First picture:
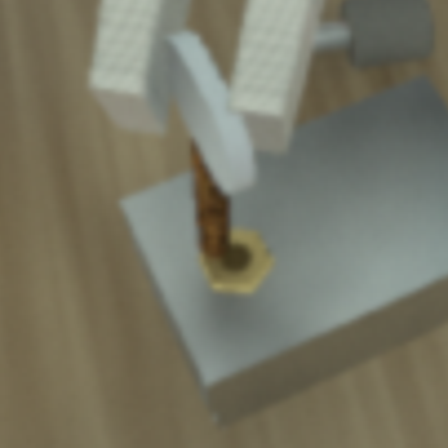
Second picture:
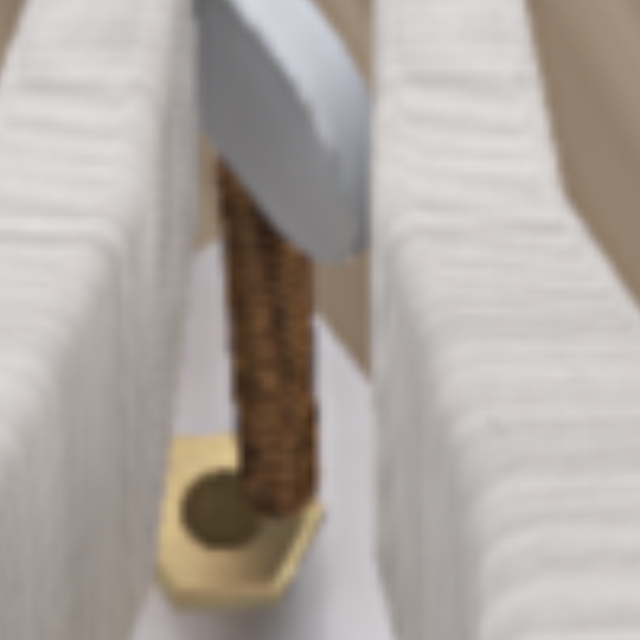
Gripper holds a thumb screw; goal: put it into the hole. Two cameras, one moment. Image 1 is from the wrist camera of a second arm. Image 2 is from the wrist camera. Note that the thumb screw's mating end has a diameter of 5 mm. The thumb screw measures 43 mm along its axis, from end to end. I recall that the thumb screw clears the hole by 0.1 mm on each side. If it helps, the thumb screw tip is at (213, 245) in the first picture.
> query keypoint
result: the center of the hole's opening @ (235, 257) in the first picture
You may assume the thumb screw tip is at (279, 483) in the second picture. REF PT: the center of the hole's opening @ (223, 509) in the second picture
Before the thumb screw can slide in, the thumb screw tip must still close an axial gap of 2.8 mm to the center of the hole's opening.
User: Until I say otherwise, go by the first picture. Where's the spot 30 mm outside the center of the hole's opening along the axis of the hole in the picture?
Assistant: (221, 151)

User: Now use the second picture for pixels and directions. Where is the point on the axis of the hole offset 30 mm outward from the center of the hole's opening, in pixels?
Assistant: (234, 181)

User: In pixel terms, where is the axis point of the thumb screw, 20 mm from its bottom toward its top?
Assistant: (267, 268)

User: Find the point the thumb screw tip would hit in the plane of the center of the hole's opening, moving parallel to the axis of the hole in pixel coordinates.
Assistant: (278, 511)

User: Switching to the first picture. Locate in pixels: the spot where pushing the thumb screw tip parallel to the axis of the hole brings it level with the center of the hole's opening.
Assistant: (215, 254)

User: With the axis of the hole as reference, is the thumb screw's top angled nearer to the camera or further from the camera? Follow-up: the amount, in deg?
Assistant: 1° nearer

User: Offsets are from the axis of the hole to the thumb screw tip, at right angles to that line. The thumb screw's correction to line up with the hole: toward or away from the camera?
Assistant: Toward

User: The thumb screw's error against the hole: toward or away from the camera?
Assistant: Away

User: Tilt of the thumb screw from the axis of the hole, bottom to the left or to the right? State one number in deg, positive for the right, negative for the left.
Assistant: -3

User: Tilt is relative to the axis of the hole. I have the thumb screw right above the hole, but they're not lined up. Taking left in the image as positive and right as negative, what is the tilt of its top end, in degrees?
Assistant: -3°
